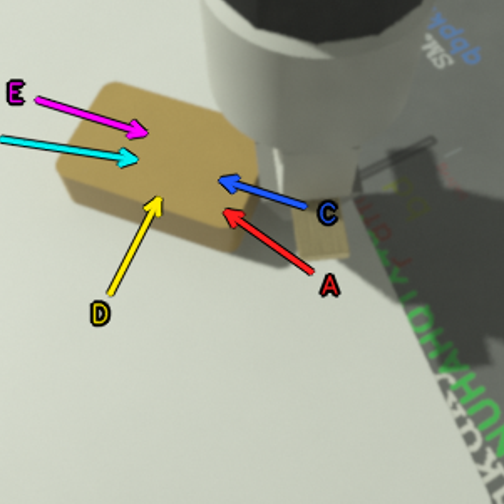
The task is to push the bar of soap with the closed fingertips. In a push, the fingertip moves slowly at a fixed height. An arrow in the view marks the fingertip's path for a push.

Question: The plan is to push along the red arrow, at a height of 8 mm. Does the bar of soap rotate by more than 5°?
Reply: No.
